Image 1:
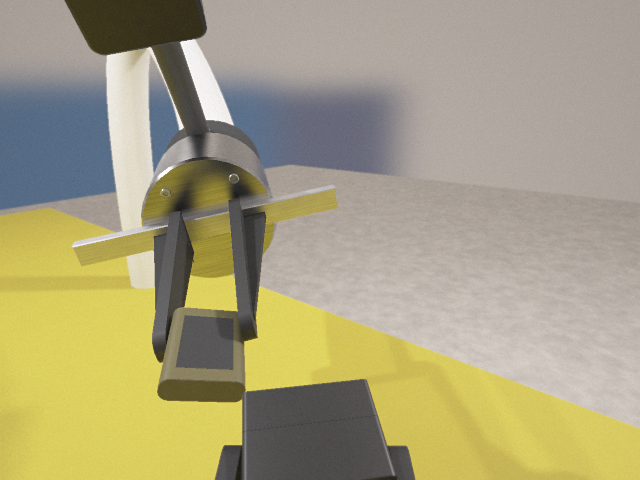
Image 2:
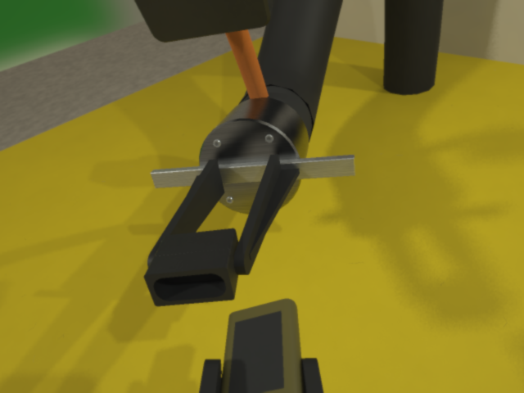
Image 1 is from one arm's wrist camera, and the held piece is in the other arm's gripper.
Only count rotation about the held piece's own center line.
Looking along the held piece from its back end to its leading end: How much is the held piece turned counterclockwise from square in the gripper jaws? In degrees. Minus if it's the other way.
21
